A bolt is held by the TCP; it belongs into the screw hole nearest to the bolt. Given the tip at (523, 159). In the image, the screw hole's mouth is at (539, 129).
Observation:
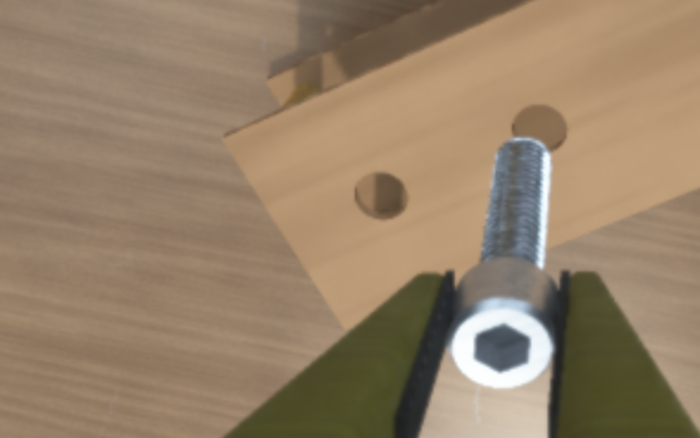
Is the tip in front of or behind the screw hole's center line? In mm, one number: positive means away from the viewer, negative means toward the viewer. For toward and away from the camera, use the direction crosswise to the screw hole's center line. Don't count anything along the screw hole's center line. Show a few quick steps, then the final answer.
Tip at (523, 159), screw hole at (539, 129)
Gap along the axis ≈ 16.9 mm
Pushed straight in, it lands at (537, 101)
Its miss has a component of 26.7 px toward the viewer
Scale that way ≈ 5.75 px/mm
Offset = 26.7 / 5.75 = 4.6 mm
So: -4.6
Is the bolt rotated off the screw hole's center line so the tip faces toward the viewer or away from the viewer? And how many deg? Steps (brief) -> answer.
If it were straight, the bolt would be seen about 32° from end-on
It's seen about 35° from end-on
Its back end leans 35 - 32 = 3° away from the viewer, so its tip points toward the viewer
So: 3° toward
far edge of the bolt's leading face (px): (518, 181)
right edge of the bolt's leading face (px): (550, 164)
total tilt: 5°
